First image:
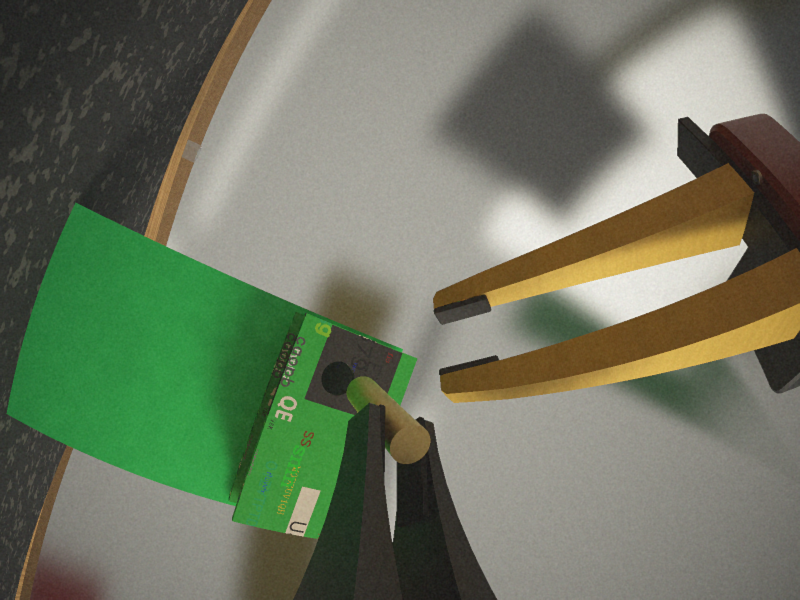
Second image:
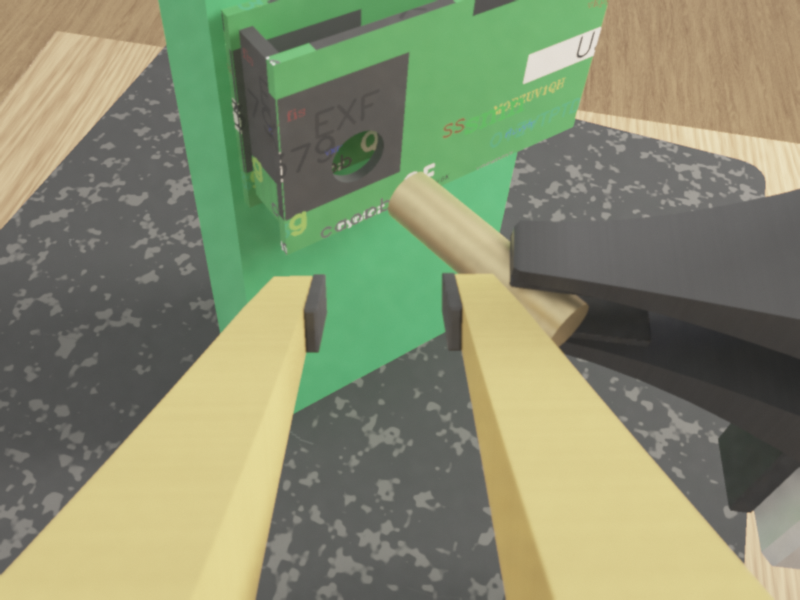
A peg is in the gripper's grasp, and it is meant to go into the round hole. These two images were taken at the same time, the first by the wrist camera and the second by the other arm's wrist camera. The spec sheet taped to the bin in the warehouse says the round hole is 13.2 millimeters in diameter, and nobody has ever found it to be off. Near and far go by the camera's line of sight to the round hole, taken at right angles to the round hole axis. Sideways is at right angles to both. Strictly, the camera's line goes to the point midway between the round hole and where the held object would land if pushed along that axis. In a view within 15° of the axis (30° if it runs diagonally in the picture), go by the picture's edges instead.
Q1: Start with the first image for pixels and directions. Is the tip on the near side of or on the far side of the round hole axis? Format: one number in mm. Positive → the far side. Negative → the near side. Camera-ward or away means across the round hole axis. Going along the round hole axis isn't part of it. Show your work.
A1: The first image: tip at (362, 391), round hole at (338, 378)
The second image: tip at (408, 195), round hole at (358, 157)
Let g be the gap along the axis, d the offset away from the first image's camera, and s the offset downward in the first image
s ≈ -0.1 mm
In the first image it looks 9.3 mm out along the axis: 0.36 g + 0.93 d = 9.3
In the second image it looks 12.2 mm out along the axis: 0.78 g - 0.47 d + 0.41 s = 12.2
Solving: g = 17.6 mm, d = 3.2 mm
Answer: +3.2
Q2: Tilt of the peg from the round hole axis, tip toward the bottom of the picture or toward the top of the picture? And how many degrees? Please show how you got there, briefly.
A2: Tip at (362, 391)
30 mm back along its center line: (393, 426)
If it were straight, that would be at (402, 413)
The difference has a component of 16.1 px toward the bottom of the picture
At about 3.61 px/mm, that's 16.1 / 3.61 = 4.5 mm
Its rear end leans asin(4.5 / 30) = 9° that way, so its tip points toward the top of the picture
Answer: 9° up
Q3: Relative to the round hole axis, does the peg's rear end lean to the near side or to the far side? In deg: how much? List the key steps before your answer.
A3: Tip at (362, 391)
30 mm back along its center line: (393, 426)
If it were straight, that would be at (402, 413)
The difference has a component of 1.4 px to the near side
At about 3.11 px/mm, that's 1.4 / 3.11 = 0.5 mm
Its rear end leans asin(0.5 / 30) = 1° that way, so its tip points to the far side
Answer: 1° to the near side
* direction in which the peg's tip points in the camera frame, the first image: [-0.35, -0.09, 0.93]
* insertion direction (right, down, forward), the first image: [-0.44, 0.02, 0.90]
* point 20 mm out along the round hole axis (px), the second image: (412, 214)
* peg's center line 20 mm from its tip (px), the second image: (480, 255)
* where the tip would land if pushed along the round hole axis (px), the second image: (360, 145)
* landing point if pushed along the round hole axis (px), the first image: (344, 382)
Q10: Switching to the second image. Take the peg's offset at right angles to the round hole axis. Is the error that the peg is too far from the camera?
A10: No
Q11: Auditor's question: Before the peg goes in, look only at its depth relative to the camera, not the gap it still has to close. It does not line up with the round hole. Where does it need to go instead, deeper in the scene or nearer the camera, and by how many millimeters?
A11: Deeper in the scene, 2.4 mm
